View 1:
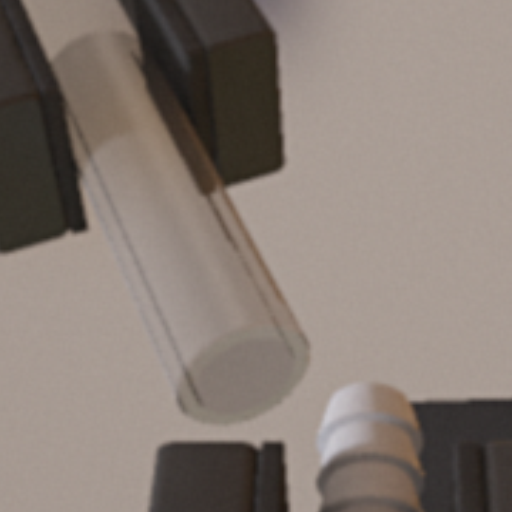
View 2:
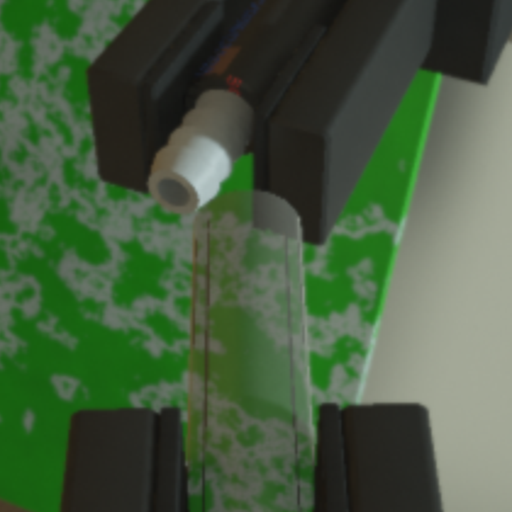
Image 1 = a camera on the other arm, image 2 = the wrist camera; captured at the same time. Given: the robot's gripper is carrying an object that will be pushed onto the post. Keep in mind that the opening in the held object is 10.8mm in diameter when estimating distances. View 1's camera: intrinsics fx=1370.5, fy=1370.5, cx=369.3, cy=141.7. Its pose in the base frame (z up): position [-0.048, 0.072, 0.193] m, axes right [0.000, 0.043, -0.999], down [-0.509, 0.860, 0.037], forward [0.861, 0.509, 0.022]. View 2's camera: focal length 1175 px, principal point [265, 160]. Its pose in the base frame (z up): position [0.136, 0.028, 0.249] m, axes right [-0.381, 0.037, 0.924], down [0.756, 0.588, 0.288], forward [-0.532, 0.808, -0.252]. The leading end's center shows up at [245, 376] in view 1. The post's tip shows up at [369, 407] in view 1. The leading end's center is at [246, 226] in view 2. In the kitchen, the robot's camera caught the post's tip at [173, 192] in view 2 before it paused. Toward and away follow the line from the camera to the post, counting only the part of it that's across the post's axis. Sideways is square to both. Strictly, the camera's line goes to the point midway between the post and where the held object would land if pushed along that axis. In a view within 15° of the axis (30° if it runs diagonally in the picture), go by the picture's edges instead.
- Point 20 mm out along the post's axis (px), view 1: [369, 258]
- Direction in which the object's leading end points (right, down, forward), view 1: [0.41, 0.60, -0.69]
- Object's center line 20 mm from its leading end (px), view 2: [248, 343]
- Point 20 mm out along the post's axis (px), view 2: [105, 289]
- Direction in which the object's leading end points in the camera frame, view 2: [-0.02, -0.69, 0.73]
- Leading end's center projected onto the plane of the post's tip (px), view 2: [255, 211]
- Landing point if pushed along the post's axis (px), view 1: [243, 401]
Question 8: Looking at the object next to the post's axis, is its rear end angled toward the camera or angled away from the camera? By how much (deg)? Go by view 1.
4° away
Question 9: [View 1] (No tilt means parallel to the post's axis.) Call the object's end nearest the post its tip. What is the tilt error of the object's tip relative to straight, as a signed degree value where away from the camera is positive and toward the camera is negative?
-4°
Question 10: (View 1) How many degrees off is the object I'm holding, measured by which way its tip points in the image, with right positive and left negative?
24°
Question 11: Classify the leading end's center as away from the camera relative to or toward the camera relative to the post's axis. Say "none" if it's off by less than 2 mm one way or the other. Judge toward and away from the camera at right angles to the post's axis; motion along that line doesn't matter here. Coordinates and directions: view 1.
none
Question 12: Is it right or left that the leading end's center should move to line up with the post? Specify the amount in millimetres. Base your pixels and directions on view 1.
12.7 mm right
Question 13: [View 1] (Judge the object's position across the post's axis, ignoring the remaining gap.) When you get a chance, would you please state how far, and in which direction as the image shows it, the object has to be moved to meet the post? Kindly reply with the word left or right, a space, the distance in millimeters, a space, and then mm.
right 12.7 mm
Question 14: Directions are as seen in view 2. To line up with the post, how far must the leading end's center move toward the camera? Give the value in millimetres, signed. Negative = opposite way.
-6.2
